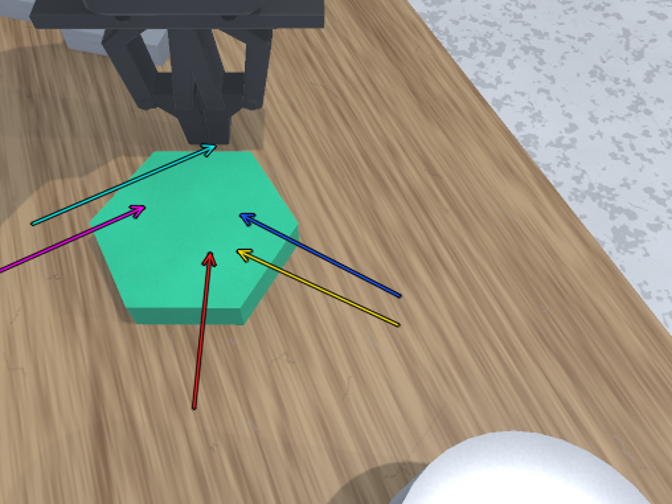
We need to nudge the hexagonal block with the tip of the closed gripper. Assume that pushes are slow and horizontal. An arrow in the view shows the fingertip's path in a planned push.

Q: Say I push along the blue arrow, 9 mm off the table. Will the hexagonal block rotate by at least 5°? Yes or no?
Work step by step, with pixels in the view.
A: The push goes from (399, 296) to (241, 215).
In the view, it goes mostly left.
The center of mass is at (196, 233).
The push's line passes above the center of mass.
Pushing left, above the center of mass, turns it counterclockwise.
Answer: Yes
